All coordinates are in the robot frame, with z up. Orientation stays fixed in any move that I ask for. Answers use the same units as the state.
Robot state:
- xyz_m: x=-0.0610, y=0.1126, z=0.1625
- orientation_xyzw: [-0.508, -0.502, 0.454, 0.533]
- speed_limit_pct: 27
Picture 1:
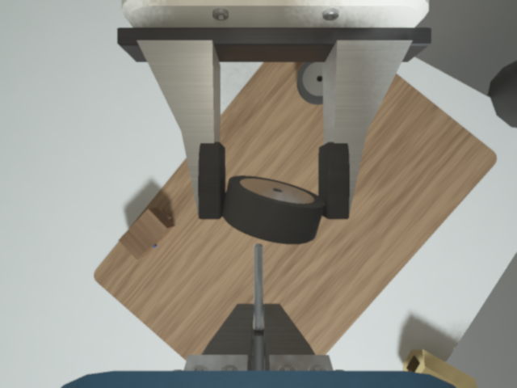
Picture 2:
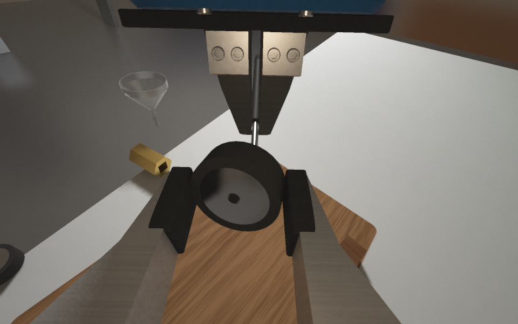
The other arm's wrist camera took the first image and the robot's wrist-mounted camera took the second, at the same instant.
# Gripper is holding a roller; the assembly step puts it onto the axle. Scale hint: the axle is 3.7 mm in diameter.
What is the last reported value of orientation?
[-0.508, -0.502, 0.454, 0.533]
